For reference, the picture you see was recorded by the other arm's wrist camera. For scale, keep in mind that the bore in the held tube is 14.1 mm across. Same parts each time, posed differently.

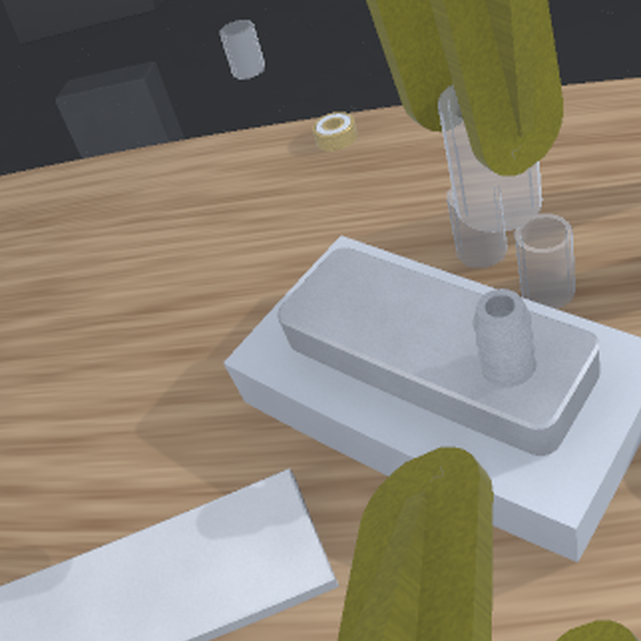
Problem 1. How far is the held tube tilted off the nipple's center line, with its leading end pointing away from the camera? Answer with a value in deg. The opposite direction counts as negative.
0

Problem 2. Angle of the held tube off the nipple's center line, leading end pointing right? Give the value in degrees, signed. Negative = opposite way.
0

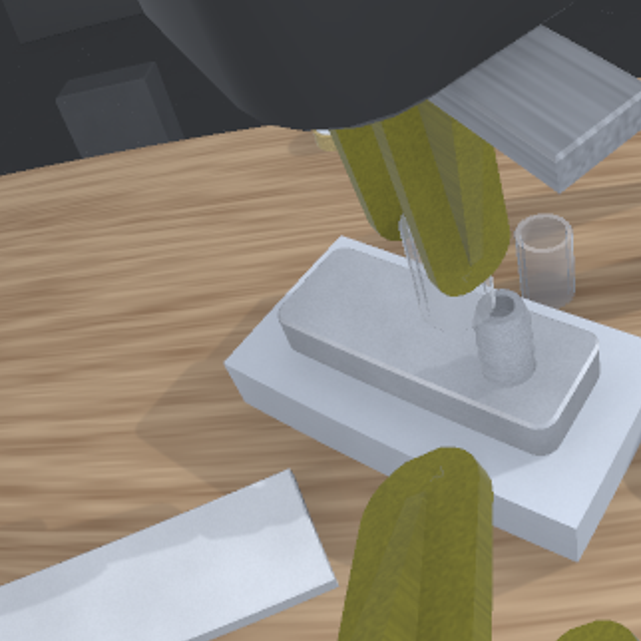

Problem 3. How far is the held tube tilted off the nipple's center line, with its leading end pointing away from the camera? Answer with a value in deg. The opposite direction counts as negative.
0

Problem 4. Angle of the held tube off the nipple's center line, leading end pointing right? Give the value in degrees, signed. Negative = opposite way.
0

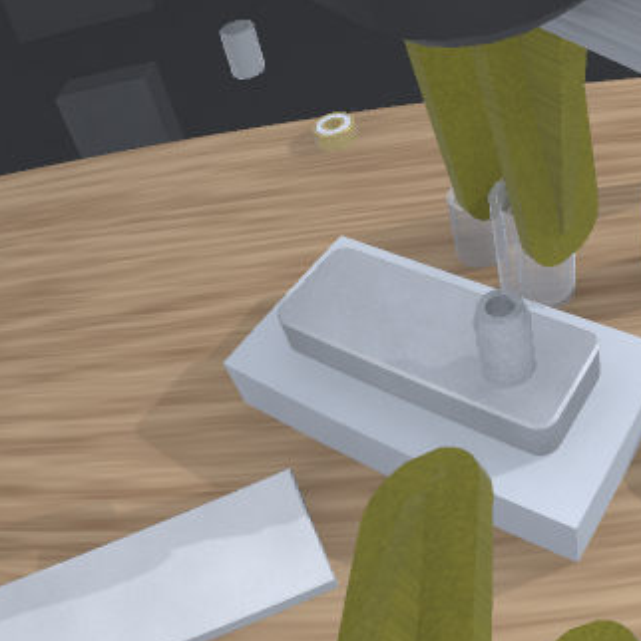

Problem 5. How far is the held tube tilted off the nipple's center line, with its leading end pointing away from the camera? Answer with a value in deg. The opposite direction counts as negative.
0

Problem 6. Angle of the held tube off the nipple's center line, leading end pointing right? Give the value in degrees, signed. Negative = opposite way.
0

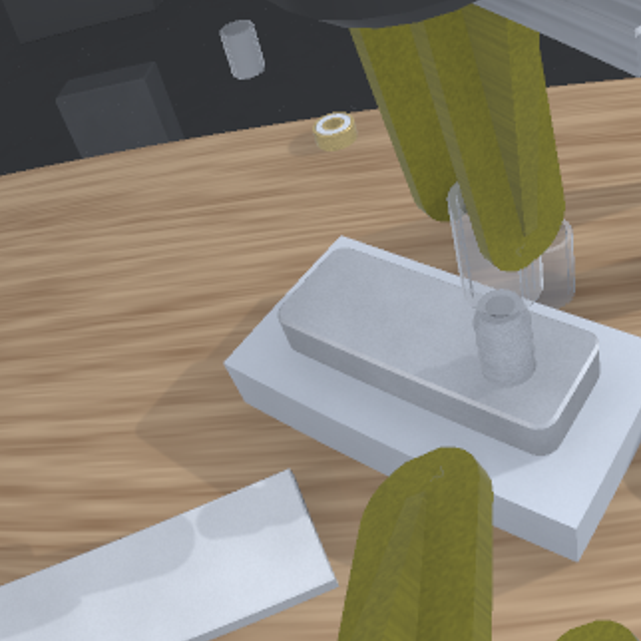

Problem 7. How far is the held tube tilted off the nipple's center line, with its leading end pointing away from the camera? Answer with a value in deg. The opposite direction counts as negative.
0

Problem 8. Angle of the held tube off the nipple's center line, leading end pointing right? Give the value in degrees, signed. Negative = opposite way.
-1

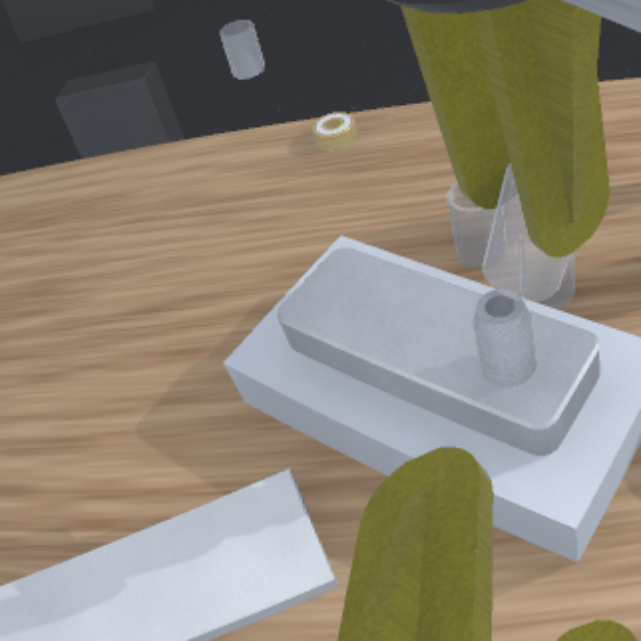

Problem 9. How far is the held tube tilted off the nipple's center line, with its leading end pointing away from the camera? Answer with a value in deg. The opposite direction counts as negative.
-4

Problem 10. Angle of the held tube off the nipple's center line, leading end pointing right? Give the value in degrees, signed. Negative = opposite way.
-17

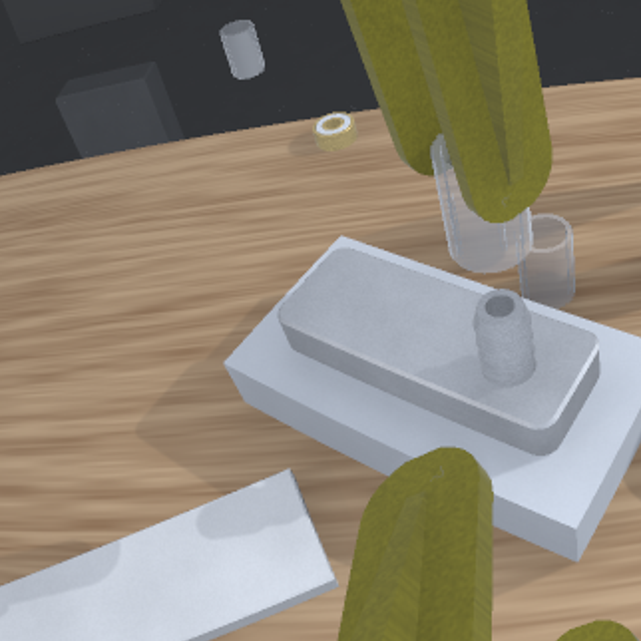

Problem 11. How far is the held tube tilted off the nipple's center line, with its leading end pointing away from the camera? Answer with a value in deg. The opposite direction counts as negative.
0

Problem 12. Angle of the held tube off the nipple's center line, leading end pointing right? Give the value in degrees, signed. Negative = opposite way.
0

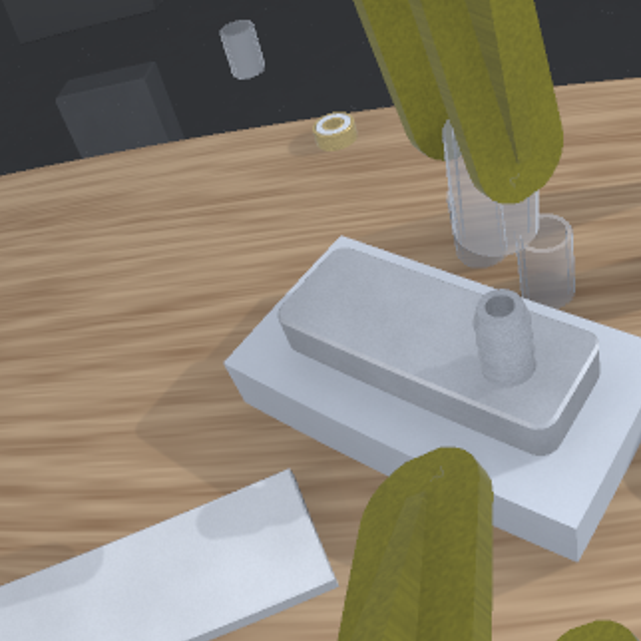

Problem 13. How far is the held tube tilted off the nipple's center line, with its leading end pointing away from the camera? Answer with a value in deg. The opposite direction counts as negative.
4

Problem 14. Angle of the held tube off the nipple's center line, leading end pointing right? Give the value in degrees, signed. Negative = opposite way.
-3

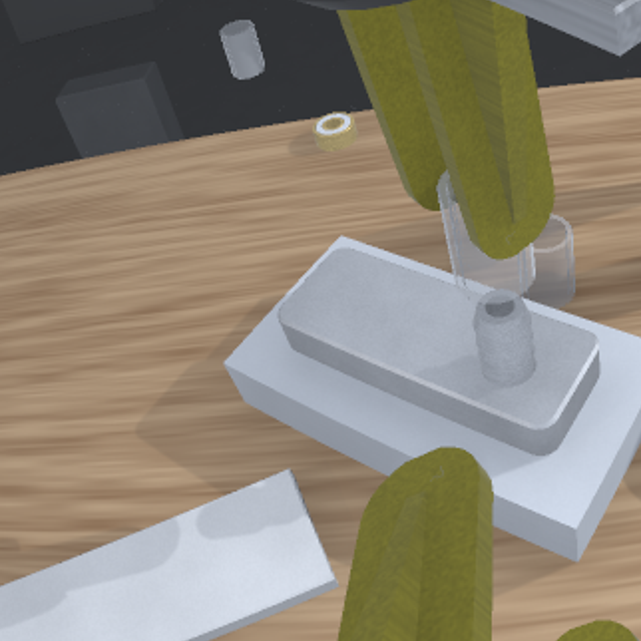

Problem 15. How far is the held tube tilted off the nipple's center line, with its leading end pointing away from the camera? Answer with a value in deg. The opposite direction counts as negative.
0

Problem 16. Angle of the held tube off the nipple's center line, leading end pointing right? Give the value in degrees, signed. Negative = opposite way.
0
